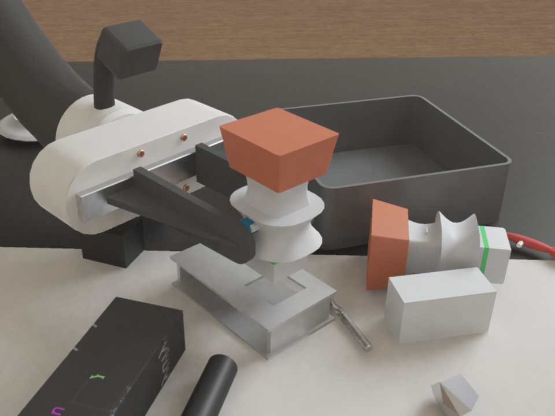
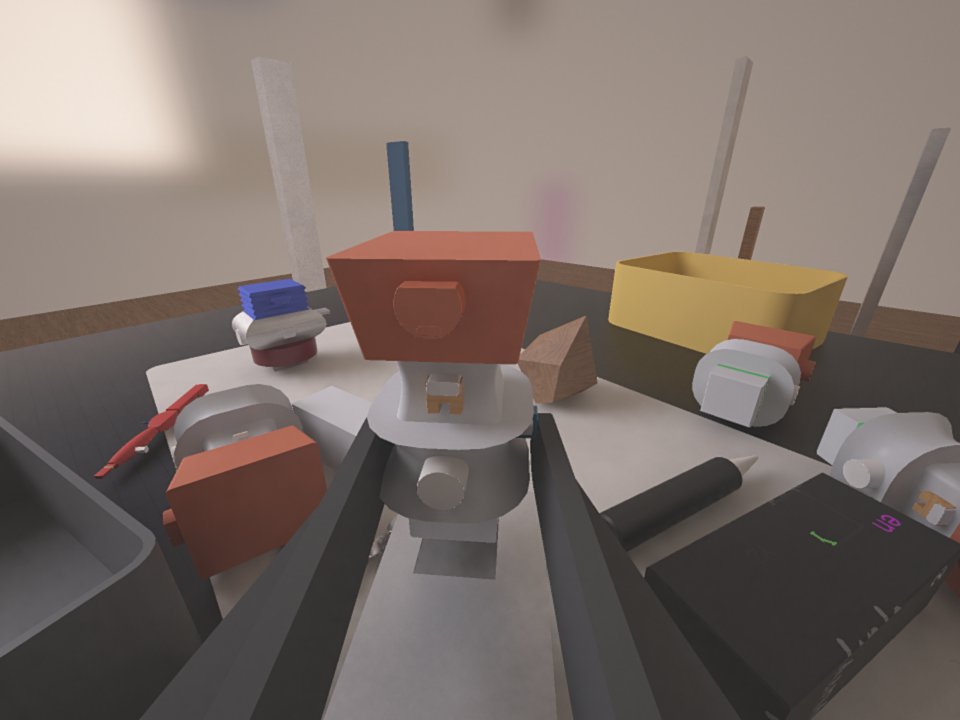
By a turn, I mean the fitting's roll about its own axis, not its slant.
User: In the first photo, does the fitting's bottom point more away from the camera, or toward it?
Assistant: Away

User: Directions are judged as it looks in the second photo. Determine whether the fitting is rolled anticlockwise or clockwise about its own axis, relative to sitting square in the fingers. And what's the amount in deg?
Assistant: Clockwise, 5°

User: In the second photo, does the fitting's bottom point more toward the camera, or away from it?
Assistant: Away

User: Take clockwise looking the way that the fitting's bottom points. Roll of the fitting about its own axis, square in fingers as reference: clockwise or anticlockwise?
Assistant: Clockwise

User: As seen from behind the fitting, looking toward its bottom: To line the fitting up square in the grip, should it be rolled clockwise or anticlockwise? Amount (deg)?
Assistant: Anticlockwise, 5°

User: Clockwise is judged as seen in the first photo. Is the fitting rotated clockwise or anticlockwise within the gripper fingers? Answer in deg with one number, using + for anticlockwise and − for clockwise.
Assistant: -5
